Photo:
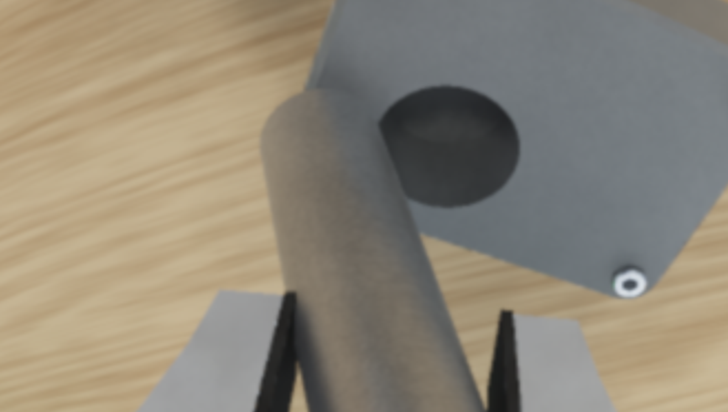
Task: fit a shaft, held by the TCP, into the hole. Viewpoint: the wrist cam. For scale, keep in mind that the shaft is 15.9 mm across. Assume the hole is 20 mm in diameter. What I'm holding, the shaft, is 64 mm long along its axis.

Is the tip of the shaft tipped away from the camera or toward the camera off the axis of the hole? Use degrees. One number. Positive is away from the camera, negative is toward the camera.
+3
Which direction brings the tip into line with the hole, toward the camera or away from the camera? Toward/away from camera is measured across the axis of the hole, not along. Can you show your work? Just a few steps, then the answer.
Tip at (318, 137), hole at (446, 149)
Gap along the axis ≈ 2.8 mm
Pushed straight in, it lands at (321, 126)
Its miss has a component of 6.4 px toward the camera
Scale that way ≈ 6.17 px/mm
Offset = 6.4 / 6.17 = 1.0 mm
=> Away
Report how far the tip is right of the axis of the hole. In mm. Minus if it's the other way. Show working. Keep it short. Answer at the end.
Tip at (318, 137), hole at (446, 149)
Gap along the axis ≈ 2.8 mm
Pushed straight in, it lands at (321, 126)
Its miss has a component of 127.5 px left
Scale that way ≈ 7.41 px/mm
Offset = 127.5 / 7.41 = 17.2 mm
=> -17.2
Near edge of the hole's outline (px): (458, 86)
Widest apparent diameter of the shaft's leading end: 104 px
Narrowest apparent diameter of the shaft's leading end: 87 px
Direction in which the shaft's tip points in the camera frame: [-0.21, -0.69, 0.69]
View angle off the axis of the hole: 33 degrees
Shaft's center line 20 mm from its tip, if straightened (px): (296, 231)
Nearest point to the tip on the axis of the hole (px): (446, 160)
